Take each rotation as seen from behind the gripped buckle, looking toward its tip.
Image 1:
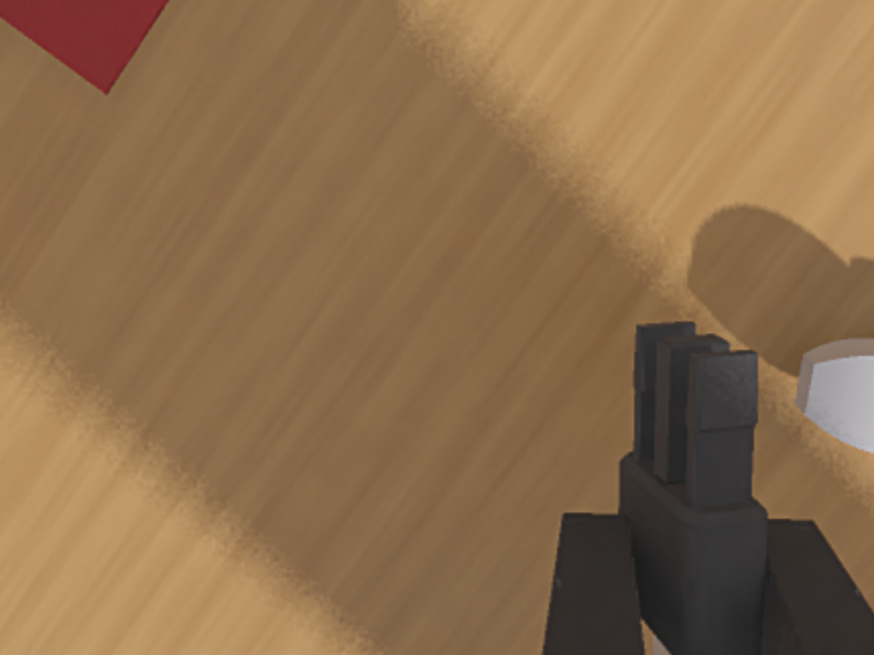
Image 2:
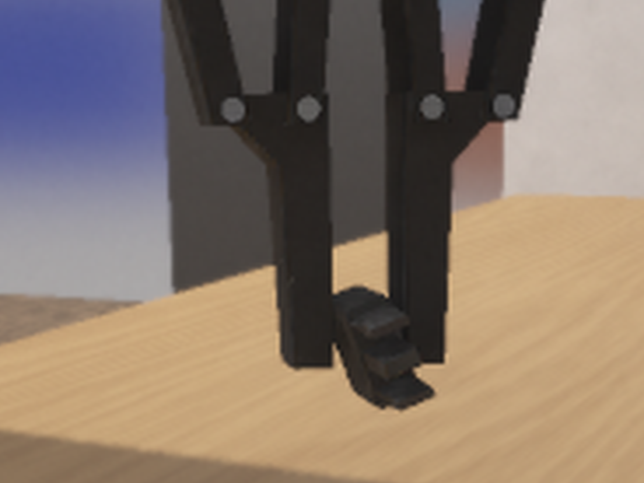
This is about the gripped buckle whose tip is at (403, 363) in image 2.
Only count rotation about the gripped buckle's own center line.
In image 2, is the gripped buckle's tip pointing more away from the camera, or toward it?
Toward
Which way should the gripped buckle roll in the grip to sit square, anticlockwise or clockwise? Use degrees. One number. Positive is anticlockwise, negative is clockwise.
20
